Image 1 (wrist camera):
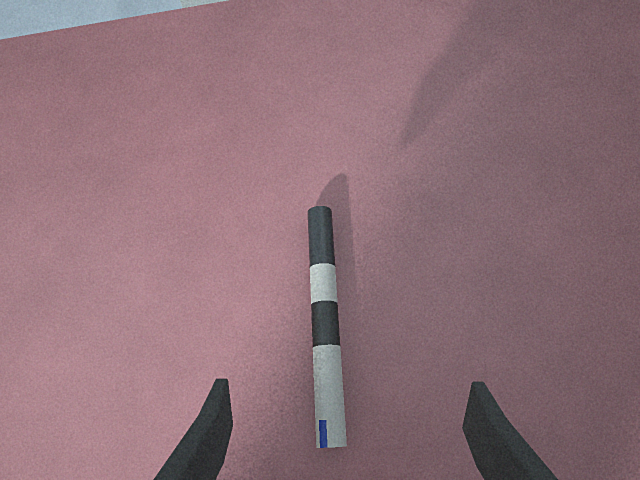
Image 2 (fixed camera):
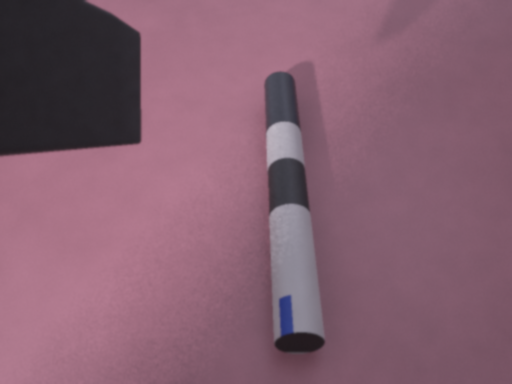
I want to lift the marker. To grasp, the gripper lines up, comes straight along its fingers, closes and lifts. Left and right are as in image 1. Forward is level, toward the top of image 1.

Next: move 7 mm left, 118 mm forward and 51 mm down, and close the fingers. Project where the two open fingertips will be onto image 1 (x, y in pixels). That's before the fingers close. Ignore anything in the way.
[253, 193] and [396, 195]

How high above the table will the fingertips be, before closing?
40 mm

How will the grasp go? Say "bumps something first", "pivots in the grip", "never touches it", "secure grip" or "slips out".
never touches it
